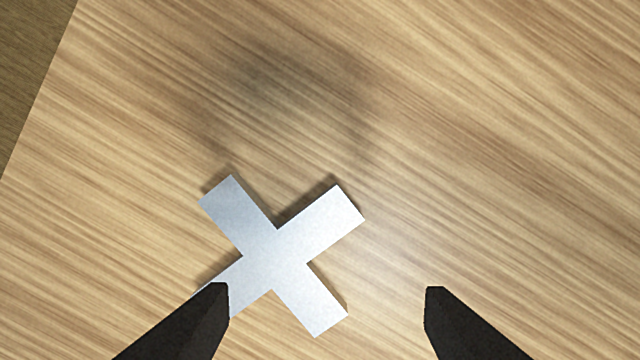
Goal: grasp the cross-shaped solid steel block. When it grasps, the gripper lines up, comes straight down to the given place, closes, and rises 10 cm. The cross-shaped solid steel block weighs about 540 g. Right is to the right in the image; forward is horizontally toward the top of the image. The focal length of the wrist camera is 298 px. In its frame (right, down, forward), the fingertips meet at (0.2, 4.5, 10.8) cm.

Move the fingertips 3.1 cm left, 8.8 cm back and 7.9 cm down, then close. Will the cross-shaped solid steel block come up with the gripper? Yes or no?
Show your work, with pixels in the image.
Open fingertips: (228, 353) and (332, 356)
Their height above the table: 0.6 cm
Way in: clear.
Between the pads: nothing. They close 1.0 cm to the side of it.
Answer: No

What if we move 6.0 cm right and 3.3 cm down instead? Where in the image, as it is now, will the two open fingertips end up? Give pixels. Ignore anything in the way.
(377, 264) and (531, 266)
